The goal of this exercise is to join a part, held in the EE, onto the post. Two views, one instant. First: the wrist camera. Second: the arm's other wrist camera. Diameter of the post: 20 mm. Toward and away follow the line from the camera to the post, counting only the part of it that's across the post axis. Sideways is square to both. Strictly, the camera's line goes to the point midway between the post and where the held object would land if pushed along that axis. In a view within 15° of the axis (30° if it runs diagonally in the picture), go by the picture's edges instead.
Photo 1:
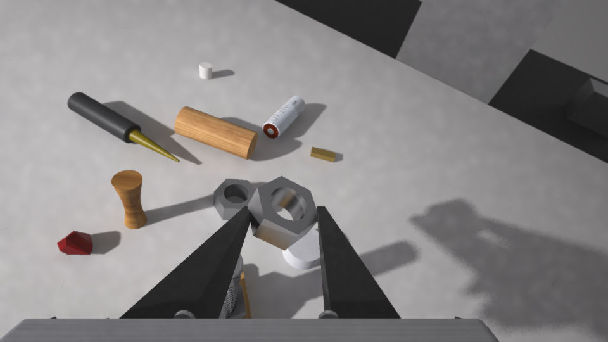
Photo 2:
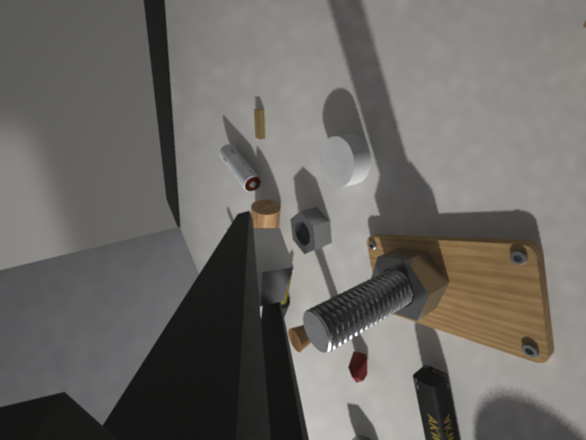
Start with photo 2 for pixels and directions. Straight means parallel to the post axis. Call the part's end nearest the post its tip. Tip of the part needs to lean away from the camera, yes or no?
No
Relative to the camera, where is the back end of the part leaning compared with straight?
Toward the camera
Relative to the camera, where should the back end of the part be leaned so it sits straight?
Away from the camera
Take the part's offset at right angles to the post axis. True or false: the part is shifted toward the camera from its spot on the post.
False
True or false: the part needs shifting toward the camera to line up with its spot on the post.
True
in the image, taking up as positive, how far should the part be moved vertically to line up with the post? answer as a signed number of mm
-35 mm
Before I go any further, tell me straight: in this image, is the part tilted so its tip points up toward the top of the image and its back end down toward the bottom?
No
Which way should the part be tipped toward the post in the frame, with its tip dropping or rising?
rising
